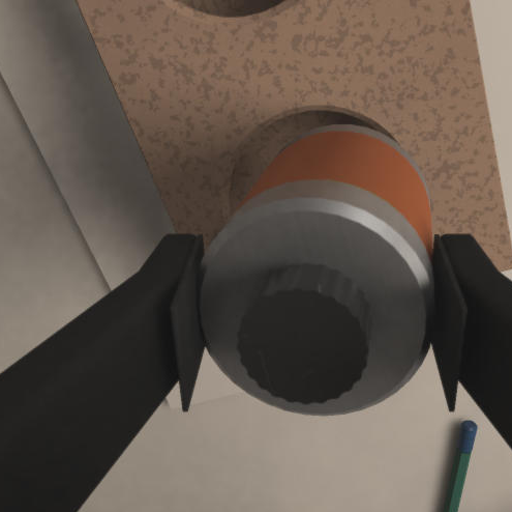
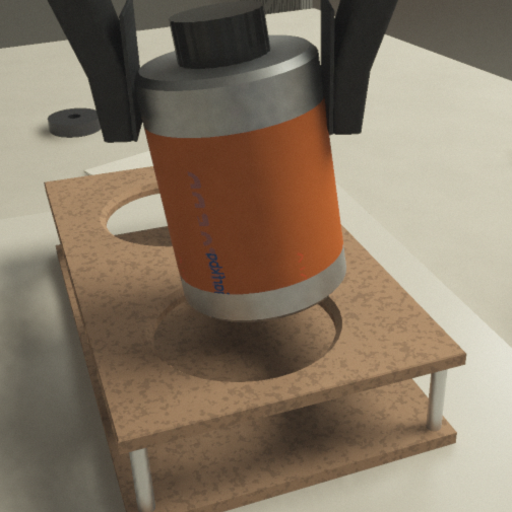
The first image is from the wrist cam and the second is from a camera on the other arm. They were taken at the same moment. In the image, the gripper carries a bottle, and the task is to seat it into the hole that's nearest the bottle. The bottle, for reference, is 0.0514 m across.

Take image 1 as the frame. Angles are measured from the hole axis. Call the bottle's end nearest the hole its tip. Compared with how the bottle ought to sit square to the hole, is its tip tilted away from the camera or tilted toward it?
Away from the camera
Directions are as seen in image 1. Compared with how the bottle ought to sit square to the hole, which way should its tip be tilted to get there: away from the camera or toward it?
Toward it
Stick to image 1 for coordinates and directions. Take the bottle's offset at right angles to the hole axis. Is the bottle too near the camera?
Yes
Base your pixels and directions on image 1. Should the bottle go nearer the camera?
No
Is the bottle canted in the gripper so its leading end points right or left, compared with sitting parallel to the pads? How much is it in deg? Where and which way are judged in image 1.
7 degrees right
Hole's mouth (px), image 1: [319, 203]
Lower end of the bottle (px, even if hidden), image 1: [344, 208]
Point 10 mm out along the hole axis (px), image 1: [319, 215]
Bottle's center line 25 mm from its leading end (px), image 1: [334, 238]
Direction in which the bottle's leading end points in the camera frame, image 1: [0.13, -0.44, 0.89]
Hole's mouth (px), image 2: [244, 321]
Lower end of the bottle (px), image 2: [266, 282]
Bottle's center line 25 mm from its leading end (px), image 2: [252, 210]
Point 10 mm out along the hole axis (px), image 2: [243, 294]
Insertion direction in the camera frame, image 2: [0.00, 0.86, 0.51]
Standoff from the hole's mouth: 12.3 mm
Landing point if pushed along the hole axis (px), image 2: [267, 314]
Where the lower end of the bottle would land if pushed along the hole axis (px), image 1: [342, 194]
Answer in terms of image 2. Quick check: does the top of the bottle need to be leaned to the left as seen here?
No.
